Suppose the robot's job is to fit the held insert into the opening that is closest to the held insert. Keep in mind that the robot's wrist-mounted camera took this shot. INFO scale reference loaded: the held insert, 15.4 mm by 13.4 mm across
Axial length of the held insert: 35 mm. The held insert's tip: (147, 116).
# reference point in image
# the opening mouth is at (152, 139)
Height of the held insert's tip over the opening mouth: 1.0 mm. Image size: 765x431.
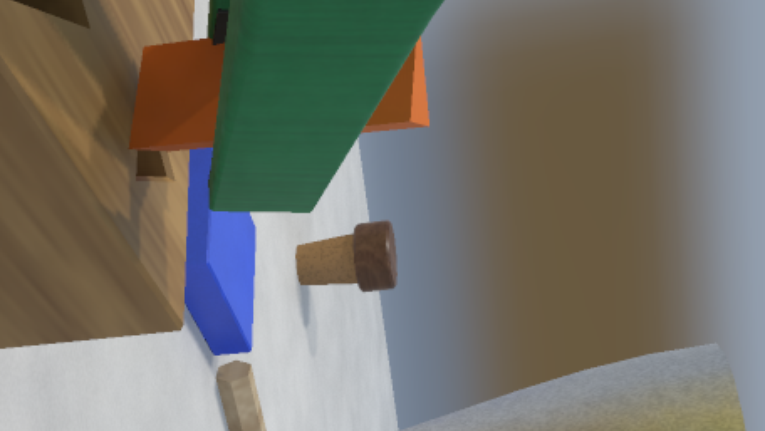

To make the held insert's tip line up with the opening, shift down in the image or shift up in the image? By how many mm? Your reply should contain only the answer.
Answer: Down, 3.1 mm
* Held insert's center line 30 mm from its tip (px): (375, 91)

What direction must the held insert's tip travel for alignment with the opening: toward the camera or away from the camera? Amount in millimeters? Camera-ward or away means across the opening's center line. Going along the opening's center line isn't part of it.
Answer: Away, 4.0 mm

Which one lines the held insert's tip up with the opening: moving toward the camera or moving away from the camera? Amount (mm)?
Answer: Away, 4.0 mm
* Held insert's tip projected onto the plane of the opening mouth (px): (140, 117)

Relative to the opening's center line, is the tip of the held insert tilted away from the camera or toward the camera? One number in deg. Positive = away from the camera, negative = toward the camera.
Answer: 4

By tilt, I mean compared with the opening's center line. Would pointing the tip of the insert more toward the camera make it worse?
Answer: No

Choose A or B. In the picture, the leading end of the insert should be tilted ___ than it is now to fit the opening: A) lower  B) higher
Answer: A

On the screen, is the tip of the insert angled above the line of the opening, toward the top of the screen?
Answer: Yes
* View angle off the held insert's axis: 70°
